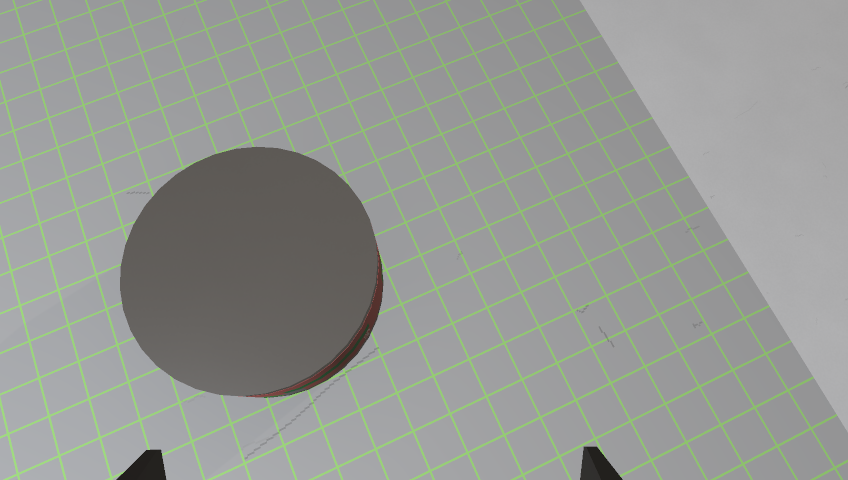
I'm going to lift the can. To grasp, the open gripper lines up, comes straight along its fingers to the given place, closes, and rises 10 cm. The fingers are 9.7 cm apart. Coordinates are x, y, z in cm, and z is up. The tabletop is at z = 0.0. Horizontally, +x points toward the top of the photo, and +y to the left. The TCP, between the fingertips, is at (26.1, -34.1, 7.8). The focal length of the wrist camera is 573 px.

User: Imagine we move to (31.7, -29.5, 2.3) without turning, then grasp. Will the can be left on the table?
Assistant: No.

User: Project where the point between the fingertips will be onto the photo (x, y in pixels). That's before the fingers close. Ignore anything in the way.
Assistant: (258, 281)

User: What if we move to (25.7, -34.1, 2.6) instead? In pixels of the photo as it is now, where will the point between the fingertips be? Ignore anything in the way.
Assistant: (385, 463)

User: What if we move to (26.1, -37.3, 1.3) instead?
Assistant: (481, 446)
